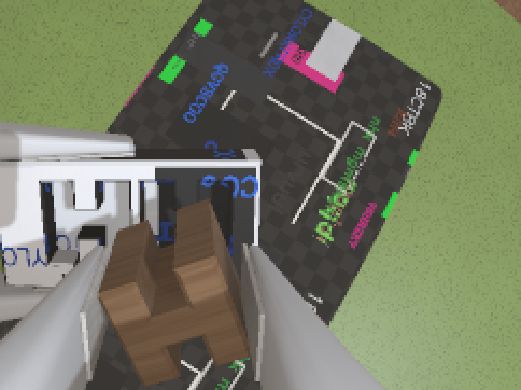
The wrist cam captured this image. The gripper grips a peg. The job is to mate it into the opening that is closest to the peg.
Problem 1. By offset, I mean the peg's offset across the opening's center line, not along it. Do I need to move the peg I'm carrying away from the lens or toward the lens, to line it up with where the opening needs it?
I need to move it toward the lens.

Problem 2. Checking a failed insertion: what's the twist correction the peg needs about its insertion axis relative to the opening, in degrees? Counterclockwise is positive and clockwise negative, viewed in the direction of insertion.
-20°

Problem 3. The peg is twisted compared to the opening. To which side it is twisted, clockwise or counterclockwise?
Counterclockwise

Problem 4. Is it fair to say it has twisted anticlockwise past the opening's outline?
Yes

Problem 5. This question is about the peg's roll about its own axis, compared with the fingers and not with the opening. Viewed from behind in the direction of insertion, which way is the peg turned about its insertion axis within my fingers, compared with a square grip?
Anticlockwise

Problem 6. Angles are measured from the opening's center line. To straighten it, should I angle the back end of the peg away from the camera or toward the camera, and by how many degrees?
Toward the camera, 2 degrees

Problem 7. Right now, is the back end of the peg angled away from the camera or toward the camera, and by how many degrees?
Away from the camera, 2 degrees

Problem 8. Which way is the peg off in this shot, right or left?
It's off to the left.

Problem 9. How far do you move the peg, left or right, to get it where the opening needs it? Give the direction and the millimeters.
2 mm right

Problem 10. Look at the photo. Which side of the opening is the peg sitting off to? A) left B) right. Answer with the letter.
A
